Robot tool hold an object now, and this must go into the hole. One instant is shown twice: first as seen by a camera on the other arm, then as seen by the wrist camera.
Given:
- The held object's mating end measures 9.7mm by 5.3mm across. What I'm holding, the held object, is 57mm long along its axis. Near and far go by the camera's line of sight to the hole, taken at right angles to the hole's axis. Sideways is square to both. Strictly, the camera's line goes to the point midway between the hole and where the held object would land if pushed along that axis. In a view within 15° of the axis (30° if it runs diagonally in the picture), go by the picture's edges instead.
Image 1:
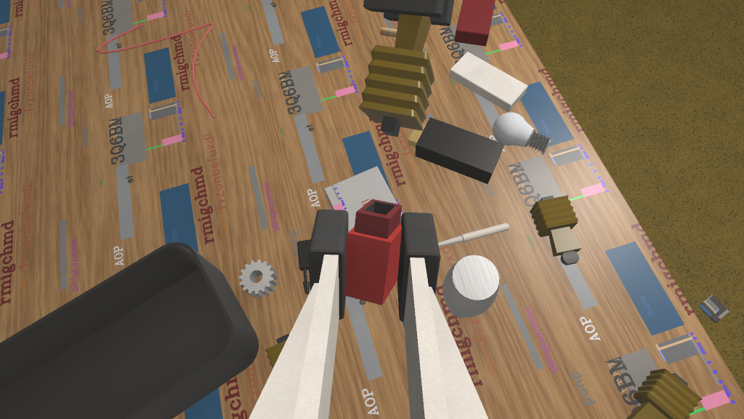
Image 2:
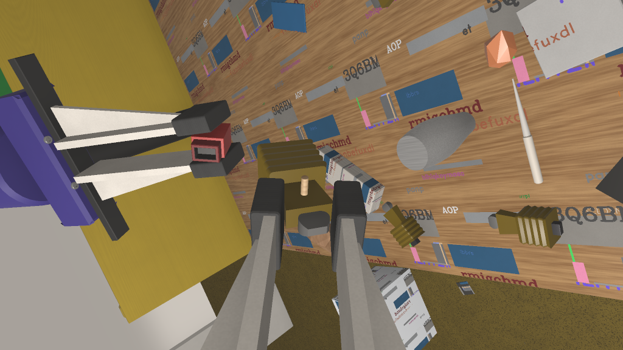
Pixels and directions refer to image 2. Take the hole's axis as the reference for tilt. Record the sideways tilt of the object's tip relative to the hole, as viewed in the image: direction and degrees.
Left, 17°
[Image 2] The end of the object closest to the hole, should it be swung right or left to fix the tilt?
It should be swung right.
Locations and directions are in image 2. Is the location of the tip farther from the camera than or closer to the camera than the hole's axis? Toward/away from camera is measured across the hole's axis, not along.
Closer
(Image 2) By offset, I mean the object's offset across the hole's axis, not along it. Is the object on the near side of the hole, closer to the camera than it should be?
Yes
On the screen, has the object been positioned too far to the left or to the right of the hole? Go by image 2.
It has been positioned too far to the right.
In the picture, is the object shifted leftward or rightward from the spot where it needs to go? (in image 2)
It's shifted rightward.
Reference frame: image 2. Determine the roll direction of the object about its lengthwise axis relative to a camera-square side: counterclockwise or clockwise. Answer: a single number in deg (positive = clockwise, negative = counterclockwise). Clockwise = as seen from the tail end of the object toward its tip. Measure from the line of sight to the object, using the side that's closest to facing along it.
21
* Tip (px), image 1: (389, 133)
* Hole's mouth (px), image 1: (380, 207)
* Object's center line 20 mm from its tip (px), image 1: (400, 82)
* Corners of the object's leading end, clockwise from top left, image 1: (380, 130), (393, 132), (397, 137), (385, 134)
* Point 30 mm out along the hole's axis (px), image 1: (392, 106)
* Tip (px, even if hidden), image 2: (282, 155)
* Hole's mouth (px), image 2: (205, 153)
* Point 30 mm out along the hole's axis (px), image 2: (189, 183)
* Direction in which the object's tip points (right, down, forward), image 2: [-0.29, -0.54, 0.79]
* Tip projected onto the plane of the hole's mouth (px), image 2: (284, 140)
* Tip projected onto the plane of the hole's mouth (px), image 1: (384, 173)
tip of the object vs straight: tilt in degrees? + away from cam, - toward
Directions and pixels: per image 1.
-16°
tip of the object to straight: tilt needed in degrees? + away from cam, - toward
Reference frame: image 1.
+16°
